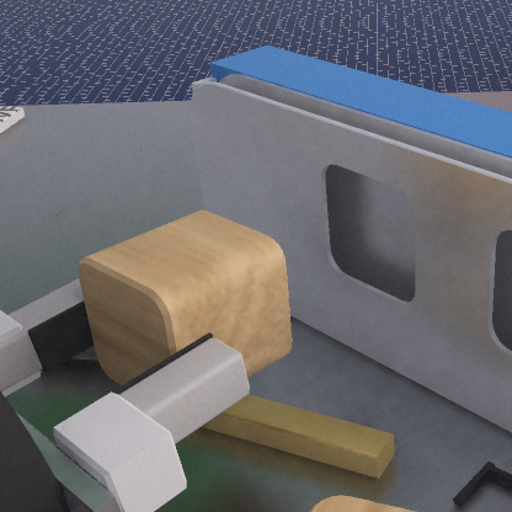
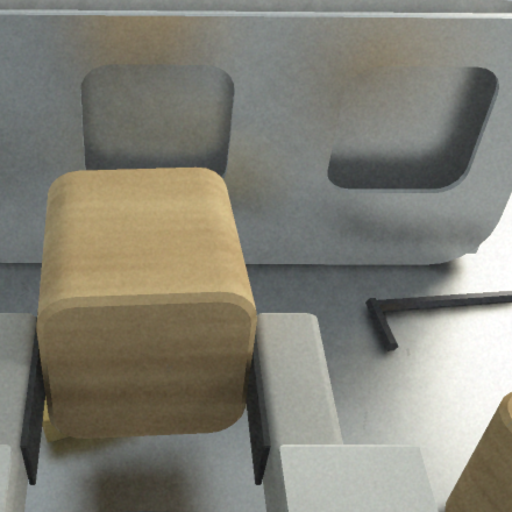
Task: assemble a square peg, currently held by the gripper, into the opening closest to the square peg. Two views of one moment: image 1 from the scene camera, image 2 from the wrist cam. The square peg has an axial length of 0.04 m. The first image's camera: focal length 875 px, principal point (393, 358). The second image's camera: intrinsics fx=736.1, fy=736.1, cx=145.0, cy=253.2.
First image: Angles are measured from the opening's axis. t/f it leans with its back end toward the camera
true
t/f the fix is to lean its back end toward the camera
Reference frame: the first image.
false
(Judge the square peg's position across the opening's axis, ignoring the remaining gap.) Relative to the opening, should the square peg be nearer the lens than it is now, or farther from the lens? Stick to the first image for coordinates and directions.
Nearer
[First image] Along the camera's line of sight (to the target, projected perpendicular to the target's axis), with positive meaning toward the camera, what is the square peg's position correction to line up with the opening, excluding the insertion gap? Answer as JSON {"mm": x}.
{"mm": 3.0}
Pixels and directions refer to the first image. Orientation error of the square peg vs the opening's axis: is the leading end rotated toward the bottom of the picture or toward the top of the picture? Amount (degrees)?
0 degrees
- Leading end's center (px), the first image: (245, 281)
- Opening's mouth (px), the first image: (367, 234)
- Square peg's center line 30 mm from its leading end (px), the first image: (159, 324)
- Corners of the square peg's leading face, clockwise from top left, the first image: (197, 208), (284, 243), (293, 355), (211, 315)
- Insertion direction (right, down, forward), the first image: [0.68, -0.44, 0.59]
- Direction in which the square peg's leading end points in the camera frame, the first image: [0.64, -0.43, 0.64]
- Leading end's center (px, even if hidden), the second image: (137, 237)
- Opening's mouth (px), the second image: (156, 132)
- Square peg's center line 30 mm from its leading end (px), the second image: (144, 336)
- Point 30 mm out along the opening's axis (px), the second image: (158, 202)
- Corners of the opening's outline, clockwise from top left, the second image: (78, 64), (237, 65), (224, 192), (86, 191)
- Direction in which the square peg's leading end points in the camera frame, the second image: [-0.05, -0.64, 0.77]
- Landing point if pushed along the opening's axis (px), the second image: (139, 127)
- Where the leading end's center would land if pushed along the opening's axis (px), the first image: (356, 226)
